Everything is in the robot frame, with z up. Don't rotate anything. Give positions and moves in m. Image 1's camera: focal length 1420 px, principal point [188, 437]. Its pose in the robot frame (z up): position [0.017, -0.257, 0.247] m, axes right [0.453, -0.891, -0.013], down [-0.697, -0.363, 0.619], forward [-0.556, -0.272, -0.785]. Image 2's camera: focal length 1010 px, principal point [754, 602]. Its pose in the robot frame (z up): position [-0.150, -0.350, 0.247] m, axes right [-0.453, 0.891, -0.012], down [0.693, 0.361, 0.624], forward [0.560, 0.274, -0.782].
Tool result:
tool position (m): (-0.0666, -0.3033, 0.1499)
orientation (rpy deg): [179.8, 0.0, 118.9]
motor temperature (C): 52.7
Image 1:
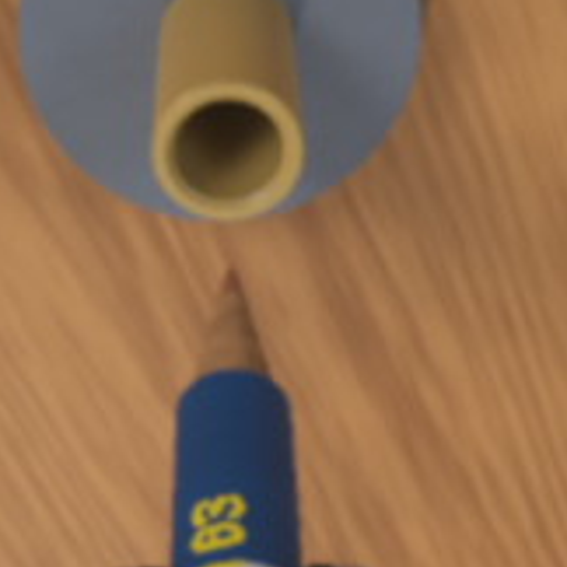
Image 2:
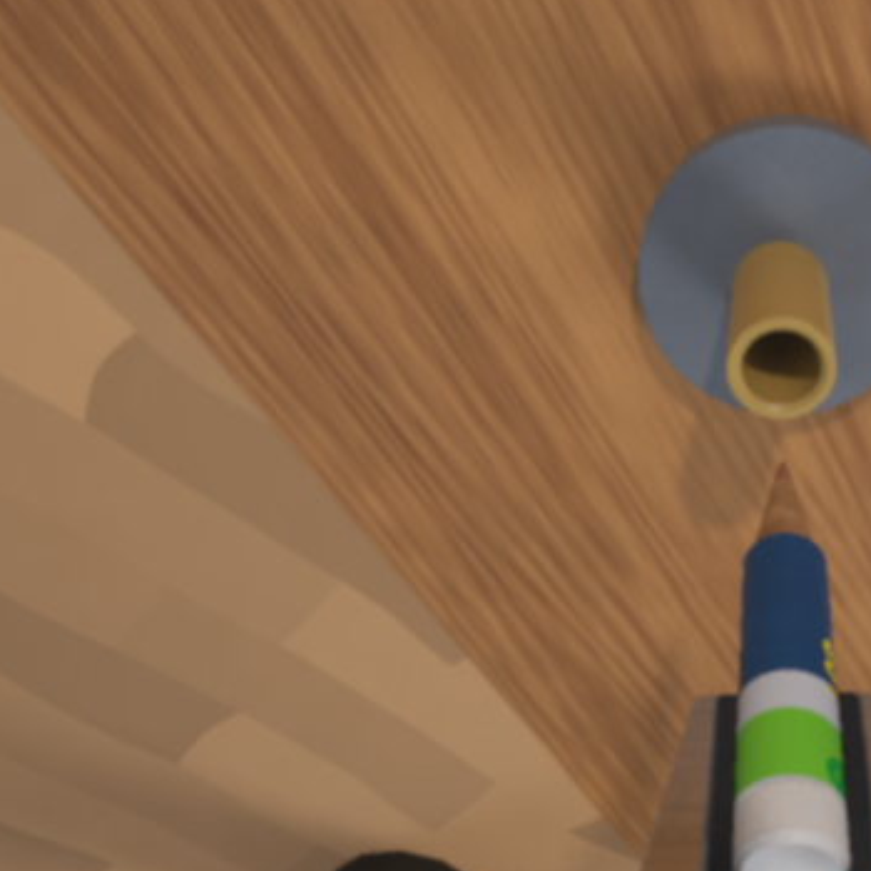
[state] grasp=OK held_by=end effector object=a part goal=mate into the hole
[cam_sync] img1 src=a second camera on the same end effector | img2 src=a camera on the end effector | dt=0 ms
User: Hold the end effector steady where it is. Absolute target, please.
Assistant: (-0.0666, -0.3033, 0.1499)
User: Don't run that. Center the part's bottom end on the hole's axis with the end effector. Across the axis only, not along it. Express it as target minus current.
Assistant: (-0.0012, -0.0006, 0.0000)
